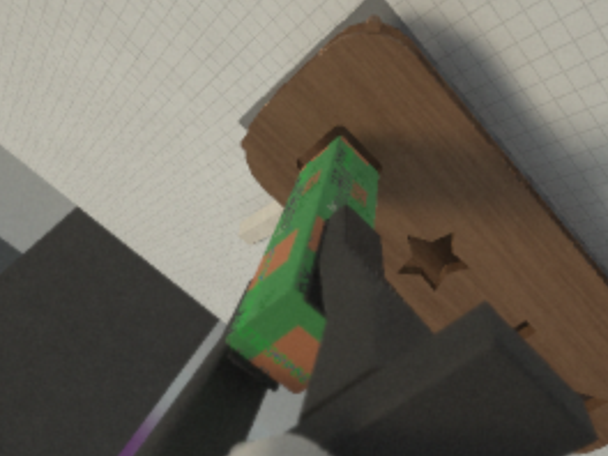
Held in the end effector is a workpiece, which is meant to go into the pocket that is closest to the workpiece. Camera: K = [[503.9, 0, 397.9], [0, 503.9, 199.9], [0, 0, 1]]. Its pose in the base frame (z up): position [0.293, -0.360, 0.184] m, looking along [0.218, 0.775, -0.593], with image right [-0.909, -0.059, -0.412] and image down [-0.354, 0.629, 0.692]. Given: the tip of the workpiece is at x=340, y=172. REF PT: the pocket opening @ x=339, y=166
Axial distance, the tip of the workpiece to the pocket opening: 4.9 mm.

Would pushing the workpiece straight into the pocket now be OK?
Yes. It's lined up and straight, so slide it straight in.
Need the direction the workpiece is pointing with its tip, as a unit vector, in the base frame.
[0.35, 0.42, -0.84]
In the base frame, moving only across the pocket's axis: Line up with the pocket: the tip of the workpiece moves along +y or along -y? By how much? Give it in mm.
-y, 0.2 mm
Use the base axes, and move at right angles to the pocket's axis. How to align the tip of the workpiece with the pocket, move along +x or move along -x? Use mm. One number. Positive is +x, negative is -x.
0.7
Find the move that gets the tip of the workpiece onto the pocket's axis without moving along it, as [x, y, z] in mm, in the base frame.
[0.7, -0.2, 0.2]
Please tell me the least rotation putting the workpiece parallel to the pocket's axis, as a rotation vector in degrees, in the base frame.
[0, 0, 0]
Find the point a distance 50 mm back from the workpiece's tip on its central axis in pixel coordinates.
x=319, y=251
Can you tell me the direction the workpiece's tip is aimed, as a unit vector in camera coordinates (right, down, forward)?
[0.00, -0.44, 0.90]
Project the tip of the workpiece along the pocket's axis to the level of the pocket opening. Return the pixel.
x=341, y=167
